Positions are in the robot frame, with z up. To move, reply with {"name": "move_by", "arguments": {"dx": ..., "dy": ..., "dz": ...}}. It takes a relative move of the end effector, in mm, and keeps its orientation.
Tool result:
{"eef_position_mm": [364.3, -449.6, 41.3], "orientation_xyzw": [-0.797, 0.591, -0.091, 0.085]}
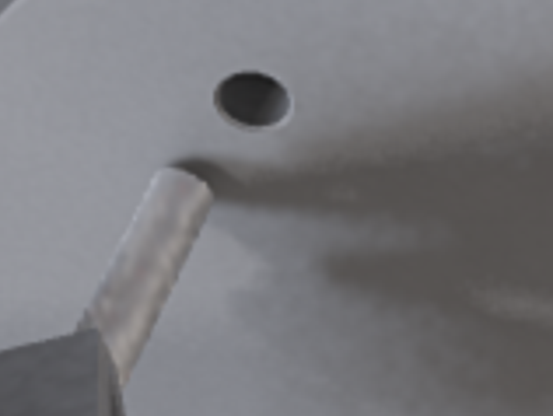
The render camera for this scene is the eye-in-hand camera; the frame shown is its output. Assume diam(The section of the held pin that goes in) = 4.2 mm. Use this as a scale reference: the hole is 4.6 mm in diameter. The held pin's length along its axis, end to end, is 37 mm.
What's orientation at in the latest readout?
[-0.797, 0.591, -0.091, 0.085]
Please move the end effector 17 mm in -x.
{"name": "move_by", "arguments": {"dx": -17.0, "dy": 0.0, "dz": 0.0}}
